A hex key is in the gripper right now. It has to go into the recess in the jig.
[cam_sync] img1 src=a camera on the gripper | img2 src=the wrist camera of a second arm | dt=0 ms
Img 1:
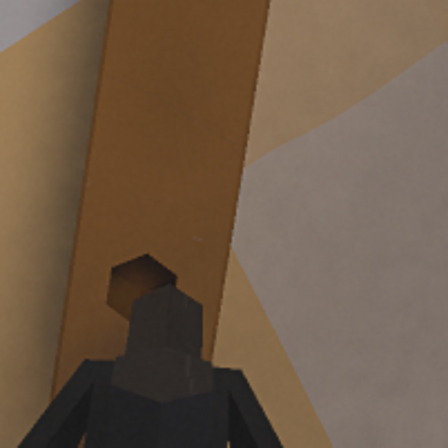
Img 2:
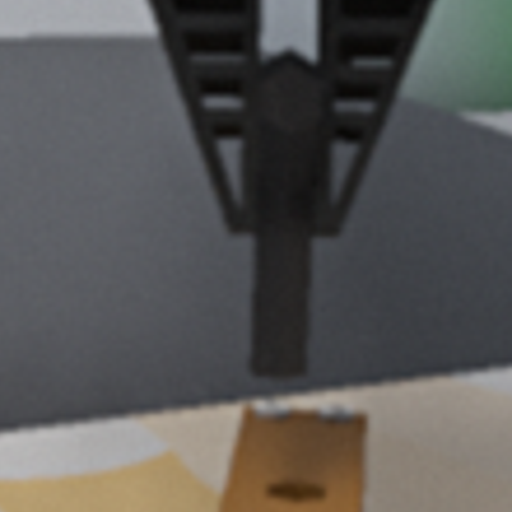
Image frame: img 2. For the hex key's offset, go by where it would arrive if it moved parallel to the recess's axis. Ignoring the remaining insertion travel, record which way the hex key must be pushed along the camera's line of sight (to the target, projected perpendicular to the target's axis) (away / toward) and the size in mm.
Away, 5.1 mm
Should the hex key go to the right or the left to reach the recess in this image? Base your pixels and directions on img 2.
The right
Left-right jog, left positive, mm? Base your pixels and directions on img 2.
-3.3 mm
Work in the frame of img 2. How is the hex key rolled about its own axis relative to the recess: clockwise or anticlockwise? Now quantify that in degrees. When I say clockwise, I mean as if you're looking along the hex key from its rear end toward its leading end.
Anticlockwise, 3.7°
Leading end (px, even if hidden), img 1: [166, 320]
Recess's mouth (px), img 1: [141, 290]
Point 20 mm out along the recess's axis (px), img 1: [132, 362]
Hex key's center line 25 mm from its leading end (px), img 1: [156, 436]
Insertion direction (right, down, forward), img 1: [-0.06, -0.10, 0.99]
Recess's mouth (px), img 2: [296, 491]
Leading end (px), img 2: [278, 372]
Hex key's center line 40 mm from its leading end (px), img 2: [289, 90]
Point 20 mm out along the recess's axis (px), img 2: [302, 358]
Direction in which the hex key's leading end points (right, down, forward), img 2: [-0.02, 0.97, 0.24]
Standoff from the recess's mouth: 19.3 mm
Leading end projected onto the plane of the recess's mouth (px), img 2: [273, 501]
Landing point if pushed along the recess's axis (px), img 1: [171, 255]
